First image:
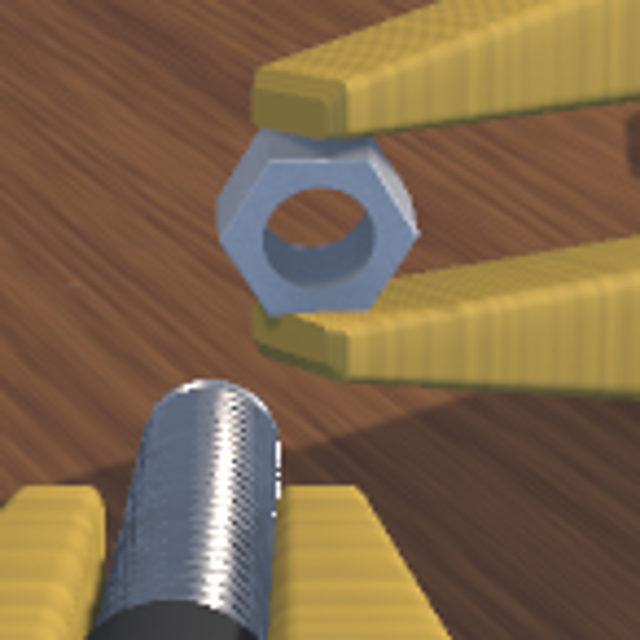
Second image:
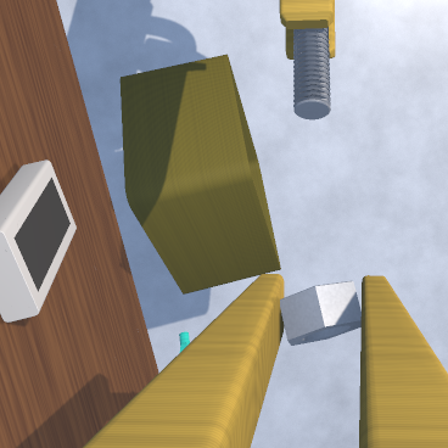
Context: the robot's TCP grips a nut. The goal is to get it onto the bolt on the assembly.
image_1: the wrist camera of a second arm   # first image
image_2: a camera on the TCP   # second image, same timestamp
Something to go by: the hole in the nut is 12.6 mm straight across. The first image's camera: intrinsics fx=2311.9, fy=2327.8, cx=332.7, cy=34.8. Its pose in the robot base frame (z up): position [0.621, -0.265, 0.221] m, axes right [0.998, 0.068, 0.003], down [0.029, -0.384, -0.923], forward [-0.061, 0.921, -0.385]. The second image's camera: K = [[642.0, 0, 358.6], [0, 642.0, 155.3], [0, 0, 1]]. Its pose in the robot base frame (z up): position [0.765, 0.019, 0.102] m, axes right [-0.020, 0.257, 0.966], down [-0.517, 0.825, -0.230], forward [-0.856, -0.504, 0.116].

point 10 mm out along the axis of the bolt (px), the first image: (217, 404)
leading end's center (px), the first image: (319, 239)
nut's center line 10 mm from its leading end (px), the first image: (313, 198)
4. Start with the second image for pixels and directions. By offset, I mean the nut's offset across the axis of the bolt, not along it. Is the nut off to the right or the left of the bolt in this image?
The right
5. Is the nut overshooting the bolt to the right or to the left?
right
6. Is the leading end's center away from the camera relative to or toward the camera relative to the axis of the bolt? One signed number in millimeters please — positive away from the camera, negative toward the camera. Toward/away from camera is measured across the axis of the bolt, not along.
-8.8
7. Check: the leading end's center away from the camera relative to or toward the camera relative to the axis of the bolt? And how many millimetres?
toward, 8.8 mm
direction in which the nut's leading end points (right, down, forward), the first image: [0.07, 0.38, -0.92]
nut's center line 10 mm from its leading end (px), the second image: (326, 332)
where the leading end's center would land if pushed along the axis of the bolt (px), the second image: (314, 95)
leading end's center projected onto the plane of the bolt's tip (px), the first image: (314, 430)
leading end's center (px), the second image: (317, 294)
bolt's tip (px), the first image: (211, 444)
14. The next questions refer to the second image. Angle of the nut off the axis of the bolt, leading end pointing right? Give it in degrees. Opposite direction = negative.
-13
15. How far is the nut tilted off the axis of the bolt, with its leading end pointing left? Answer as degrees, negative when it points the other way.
+13
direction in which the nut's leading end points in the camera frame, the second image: [-0.26, -0.89, 0.38]
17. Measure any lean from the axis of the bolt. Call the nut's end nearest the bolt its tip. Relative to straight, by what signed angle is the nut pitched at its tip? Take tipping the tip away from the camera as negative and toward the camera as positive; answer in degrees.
+4°
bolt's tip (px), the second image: (312, 110)
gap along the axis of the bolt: 61.0 mm
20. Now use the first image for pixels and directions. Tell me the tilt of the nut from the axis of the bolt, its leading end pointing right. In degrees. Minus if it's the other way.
+5
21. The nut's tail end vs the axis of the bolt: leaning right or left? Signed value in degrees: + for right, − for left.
-5
